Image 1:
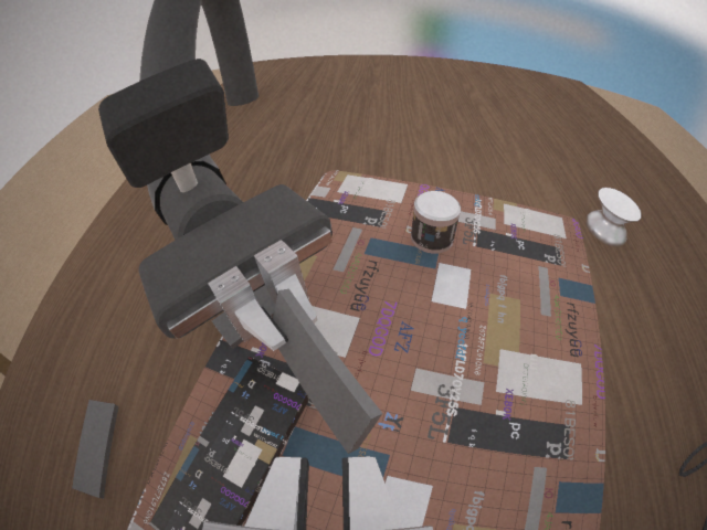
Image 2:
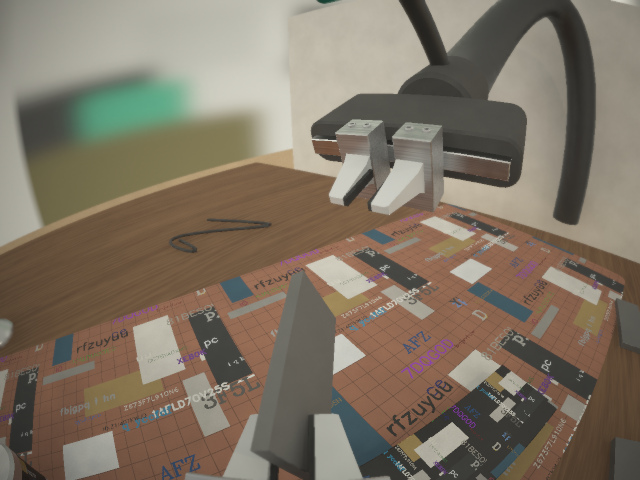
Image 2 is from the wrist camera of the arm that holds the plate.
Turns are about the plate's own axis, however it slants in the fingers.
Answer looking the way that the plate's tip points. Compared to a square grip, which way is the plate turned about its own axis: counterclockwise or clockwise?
Counterclockwise
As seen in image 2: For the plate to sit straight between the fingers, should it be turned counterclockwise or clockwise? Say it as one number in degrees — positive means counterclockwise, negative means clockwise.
-26
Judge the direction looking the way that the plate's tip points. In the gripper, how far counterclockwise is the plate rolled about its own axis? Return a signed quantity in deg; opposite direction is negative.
+26
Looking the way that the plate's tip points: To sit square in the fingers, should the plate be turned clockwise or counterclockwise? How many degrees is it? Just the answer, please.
Clockwise, 26°
